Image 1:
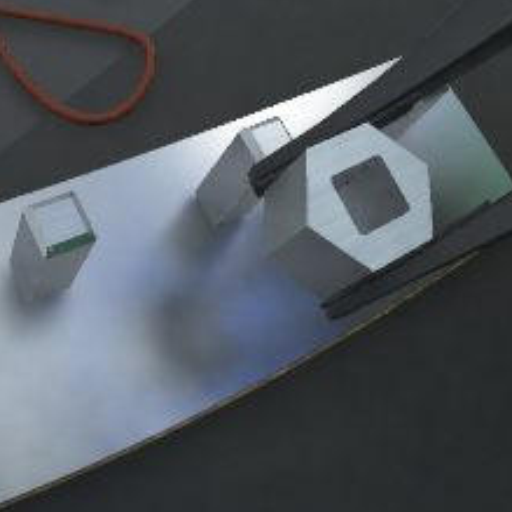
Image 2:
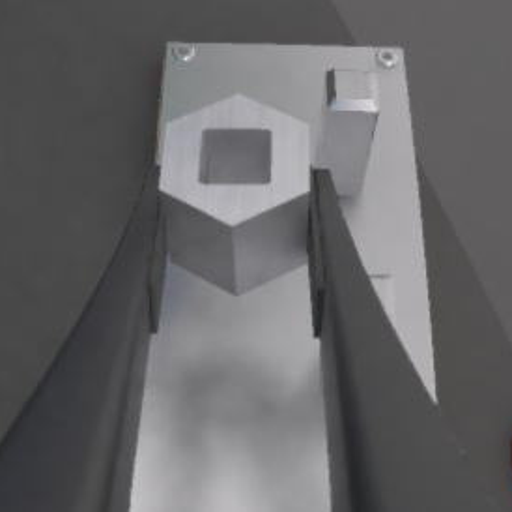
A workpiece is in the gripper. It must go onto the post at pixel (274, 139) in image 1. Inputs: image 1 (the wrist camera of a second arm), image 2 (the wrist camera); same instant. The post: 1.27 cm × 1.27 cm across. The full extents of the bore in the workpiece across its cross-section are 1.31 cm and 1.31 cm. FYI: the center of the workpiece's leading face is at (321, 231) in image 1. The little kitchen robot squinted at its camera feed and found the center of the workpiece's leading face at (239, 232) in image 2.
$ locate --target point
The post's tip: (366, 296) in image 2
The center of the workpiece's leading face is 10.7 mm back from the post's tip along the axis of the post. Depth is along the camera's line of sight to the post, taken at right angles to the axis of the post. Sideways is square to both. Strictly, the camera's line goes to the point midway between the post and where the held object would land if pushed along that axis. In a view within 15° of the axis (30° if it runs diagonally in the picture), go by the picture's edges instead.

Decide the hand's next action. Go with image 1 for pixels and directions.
Swing the workpiece's tail end 4° further from the camera, pivoting on its leading end. Shift the workpiece 0.023 m to the left and 0.017 m further from the camera. Then slide it straight on.
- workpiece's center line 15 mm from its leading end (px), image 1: (350, 209)
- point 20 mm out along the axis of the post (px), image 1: (307, 99)
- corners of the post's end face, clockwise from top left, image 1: (246, 128), (280, 115), (301, 150), (267, 164)
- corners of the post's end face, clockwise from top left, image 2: (340, 274), (389, 275), (392, 319), (342, 319)
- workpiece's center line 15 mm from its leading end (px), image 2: (237, 187)
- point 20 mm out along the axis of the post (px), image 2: (380, 249)
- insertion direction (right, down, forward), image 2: [0.02, 0.57, 0.82]
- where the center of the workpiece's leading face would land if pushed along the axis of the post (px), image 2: (239, 257)
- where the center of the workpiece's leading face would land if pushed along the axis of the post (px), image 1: (301, 247)
